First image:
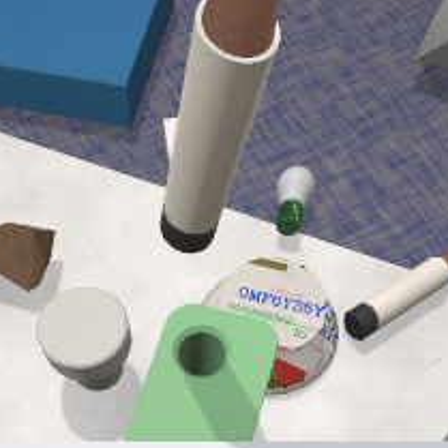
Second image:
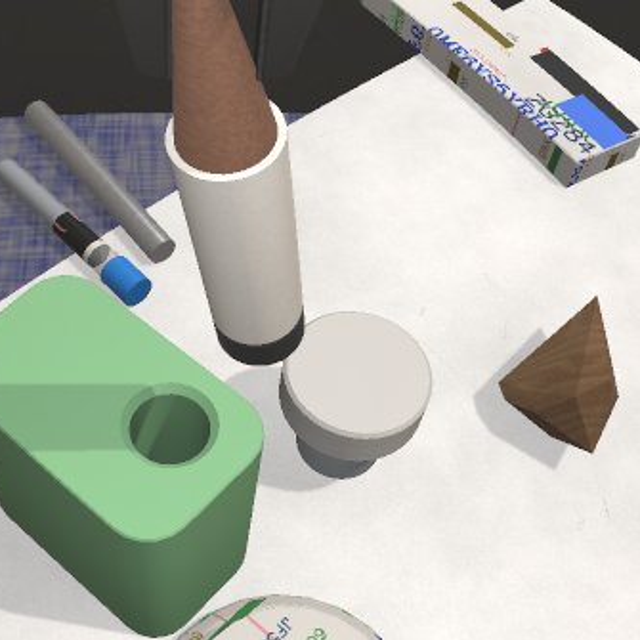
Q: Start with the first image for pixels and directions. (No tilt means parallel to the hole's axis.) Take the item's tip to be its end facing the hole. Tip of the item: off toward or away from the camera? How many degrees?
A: Away, 4.7°

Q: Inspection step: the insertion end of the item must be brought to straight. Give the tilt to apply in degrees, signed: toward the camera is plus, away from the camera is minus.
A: 4.7°

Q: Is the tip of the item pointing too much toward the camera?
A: No

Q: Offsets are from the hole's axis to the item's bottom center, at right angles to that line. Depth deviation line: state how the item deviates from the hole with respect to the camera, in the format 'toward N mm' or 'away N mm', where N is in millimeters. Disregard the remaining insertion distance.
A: away 15.7 mm

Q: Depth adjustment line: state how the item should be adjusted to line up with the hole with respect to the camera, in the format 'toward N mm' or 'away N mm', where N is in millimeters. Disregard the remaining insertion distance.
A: toward 15.7 mm

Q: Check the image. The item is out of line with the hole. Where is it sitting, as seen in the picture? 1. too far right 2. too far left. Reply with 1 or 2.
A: 2

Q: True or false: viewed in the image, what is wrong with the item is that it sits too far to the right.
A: False

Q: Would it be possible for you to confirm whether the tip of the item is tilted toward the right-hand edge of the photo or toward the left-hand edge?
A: It is tilted toward the left-hand edge.

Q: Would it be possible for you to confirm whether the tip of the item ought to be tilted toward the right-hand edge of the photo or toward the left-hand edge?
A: It ought to be tilted toward the right-hand edge.

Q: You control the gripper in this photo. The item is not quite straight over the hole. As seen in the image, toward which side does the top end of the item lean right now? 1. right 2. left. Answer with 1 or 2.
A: 1
